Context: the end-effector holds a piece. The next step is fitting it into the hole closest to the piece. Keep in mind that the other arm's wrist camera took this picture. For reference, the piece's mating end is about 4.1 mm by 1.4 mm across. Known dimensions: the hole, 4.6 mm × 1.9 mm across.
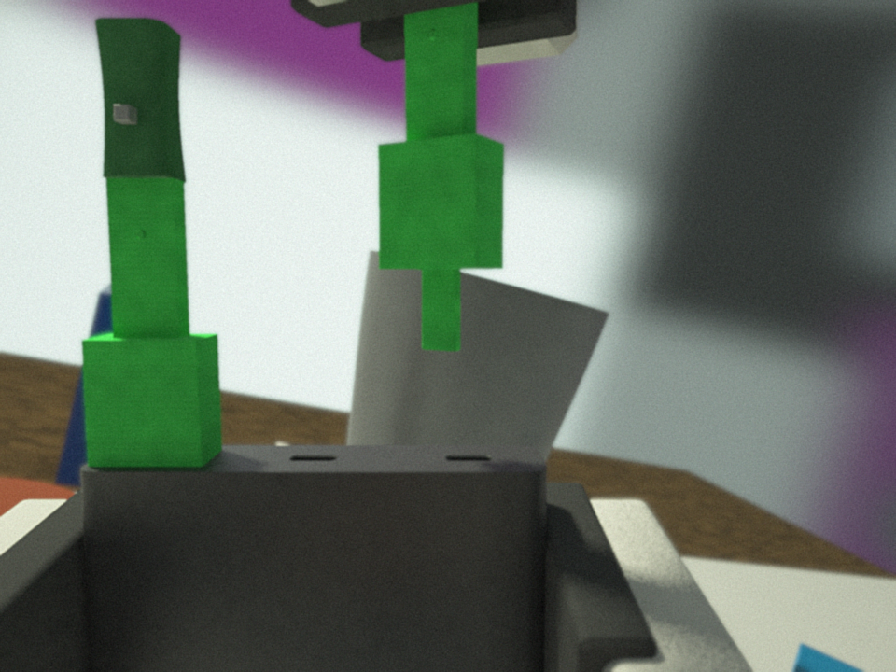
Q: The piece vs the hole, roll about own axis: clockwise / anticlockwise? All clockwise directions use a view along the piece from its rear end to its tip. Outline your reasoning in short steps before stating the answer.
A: Across its tip, its midline runs from [424, 348] to [458, 351]
Matched to the hole, that would run from [421, 349] to [460, 349]
So it's rolled about 29° clockwise
Answer: Clockwise
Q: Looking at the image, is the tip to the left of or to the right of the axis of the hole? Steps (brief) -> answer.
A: Tip at [441, 349], hole at [468, 457]
Gap along the axis ≈ 11.2 mm
Pushed straight in, it lands at [441, 453]
Its miss has a component of 27.8 px to the left
Scale that way ≈ 9.48 px/mm
Offset = 27.8 / 9.48 = 2.9 mm
Answer: Left
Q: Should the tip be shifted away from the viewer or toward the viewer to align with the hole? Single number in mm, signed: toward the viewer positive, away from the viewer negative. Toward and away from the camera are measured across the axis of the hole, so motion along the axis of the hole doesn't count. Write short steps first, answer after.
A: Tip at [441, 349], hole at [468, 457]
Gap along the axis ≈ 11.2 mm
Pushed straight in, it lands at [441, 453]
Its miss has a component of 4.0 px away from the viewer
Scale that way ≈ 2.68 px/mm
Offset = 4.0 / 2.68 = 1.5 mm
Answer: 1.5
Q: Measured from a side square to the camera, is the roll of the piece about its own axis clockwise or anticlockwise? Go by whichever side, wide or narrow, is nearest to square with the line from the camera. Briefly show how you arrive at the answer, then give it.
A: Across its tip, its midline runs from [424, 348] to [458, 351]
Square to the camera, that would run from [421, 349] to [460, 349]
So it's rolled about 29° clockwise
Answer: Clockwise
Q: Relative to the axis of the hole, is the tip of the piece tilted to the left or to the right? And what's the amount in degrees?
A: 0°
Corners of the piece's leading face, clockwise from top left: [420, 349], [427, 348], [461, 350], [455, 351]
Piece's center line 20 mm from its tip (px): [440, 155]
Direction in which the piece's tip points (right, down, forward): [0.00, 1.00, 0.10]
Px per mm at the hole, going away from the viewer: 2.7
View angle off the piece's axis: 83°
